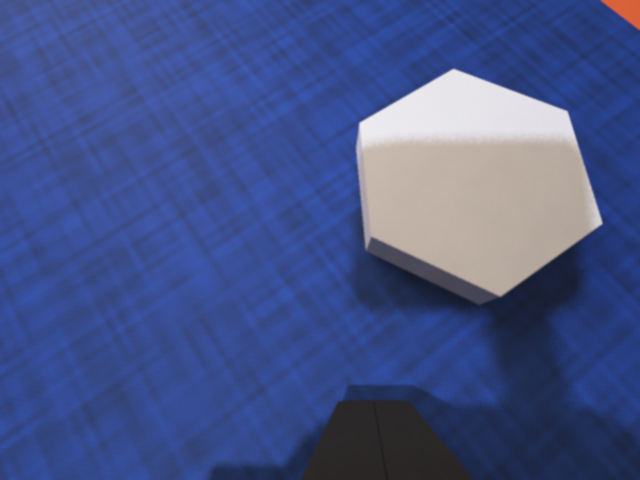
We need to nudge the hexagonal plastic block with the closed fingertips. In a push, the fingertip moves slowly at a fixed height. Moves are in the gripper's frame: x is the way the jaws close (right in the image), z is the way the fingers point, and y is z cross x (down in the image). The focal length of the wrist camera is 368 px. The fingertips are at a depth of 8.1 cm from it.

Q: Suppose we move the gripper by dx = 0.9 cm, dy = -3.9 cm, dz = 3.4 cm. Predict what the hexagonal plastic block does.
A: It slides, and turns clockwise by about 15° (seen from above).
